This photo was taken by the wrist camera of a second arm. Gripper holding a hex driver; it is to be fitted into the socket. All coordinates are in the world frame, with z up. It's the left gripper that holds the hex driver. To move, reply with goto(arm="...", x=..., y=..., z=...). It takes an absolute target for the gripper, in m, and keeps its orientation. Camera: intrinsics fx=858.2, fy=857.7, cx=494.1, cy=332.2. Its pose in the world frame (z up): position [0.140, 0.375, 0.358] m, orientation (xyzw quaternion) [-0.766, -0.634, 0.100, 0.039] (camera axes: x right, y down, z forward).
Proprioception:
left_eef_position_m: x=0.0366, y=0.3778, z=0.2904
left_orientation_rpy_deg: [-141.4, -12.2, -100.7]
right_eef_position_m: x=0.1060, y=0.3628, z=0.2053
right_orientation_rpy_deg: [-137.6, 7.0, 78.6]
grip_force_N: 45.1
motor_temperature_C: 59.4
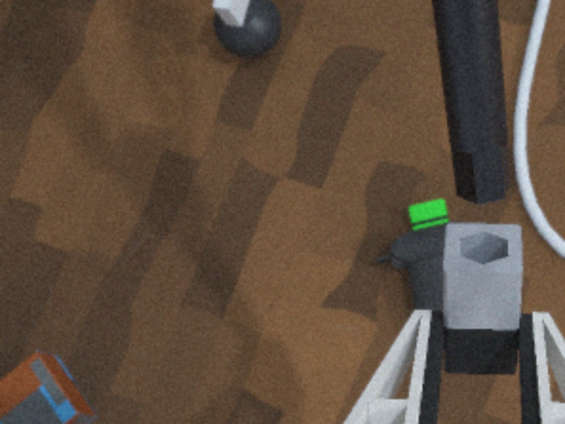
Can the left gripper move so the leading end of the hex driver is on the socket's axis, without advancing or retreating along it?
goto(arm="left", x=0.0380, y=0.3777, z=0.2915)

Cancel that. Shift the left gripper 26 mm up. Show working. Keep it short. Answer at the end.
Now at x=0.0366, y=0.3778, z=0.2904
Move by x=0.0000, y=0.0000, z=0.0260
x: 0.0366 + 0.0000 = 0.0366
y: 0.3778 + 0.0000 = 0.3778
z: 0.2904 + 0.0260 = 0.3164
Answer: goto(arm="left", x=0.0366, y=0.3778, z=0.3164)
